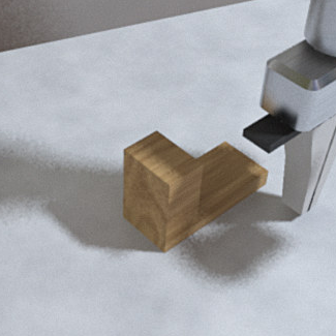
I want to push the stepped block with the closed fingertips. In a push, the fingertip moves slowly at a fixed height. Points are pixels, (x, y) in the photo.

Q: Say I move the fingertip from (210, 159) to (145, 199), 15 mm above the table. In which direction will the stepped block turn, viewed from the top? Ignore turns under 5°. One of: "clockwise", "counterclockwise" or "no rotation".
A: counterclockwise

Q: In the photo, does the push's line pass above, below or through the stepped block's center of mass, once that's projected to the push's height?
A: Above it

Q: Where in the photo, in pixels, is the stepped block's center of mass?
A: (179, 189)

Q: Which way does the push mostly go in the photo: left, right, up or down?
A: left
